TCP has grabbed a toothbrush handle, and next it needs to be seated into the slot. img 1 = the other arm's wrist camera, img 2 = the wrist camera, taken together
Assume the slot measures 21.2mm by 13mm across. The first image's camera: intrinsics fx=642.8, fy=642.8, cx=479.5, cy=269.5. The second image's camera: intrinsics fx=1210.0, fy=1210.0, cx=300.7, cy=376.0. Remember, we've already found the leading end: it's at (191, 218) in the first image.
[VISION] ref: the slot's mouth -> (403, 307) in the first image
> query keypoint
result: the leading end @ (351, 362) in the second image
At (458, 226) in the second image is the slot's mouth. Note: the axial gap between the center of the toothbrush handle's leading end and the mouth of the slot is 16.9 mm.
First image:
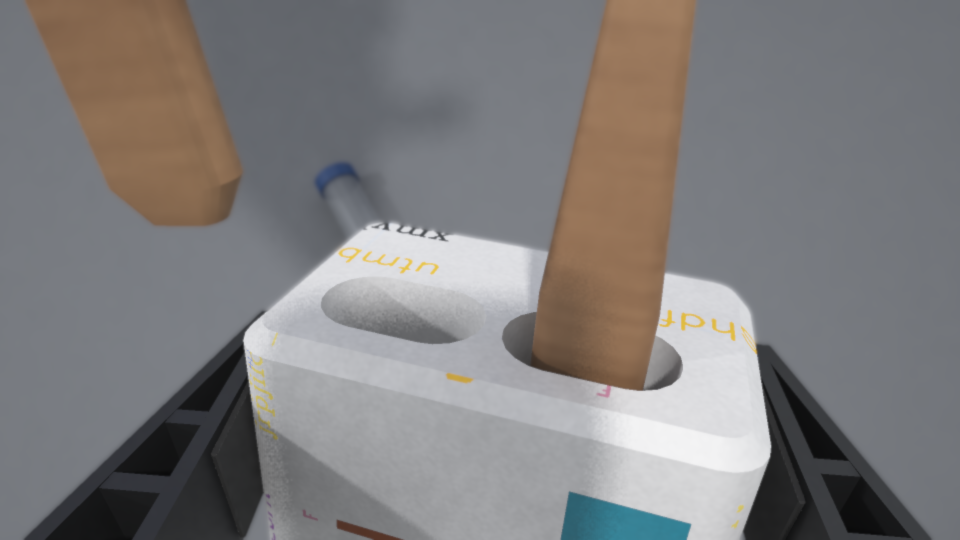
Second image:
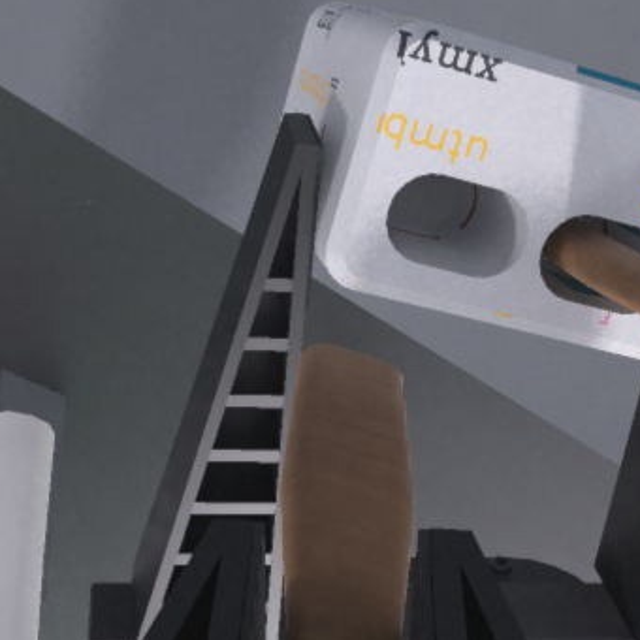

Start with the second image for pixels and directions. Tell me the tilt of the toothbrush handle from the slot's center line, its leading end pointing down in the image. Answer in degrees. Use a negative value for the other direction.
-1

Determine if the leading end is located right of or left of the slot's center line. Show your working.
Leading end at (351, 362), slot at (458, 226)
Gap along the axis ≈ 16.9 mm
Pushed straight in, it lands at (328, 325)
Its miss has a component of 127.2 px left
Scale that way ≈ 6.86 px/mm
Offset = 127.2 / 6.86 = 18.5 mm
Answer: Left

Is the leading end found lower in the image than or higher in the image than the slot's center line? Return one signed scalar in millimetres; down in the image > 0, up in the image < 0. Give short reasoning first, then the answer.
Leading end at (351, 362), slot at (458, 226)
Gap along the axis ≈ 16.9 mm
Pushed straight in, it lands at (328, 325)
Its miss has a component of 93.6 px down in the image
Scale that way ≈ 6.82 px/mm
Offset = 93.6 / 6.82 = 13.7 mm
Answer: 13.7
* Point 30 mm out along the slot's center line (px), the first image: (405, 61)
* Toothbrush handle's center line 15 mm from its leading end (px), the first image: (127, 55)
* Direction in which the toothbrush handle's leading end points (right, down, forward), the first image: [0.14, 0.87, 0.48]
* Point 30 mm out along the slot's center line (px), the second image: (527, 280)
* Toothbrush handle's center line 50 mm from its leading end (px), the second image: (345, 548)
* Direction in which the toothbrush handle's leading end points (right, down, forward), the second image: [0.05, -0.35, 0.94]
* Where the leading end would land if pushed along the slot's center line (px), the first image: (214, 364)
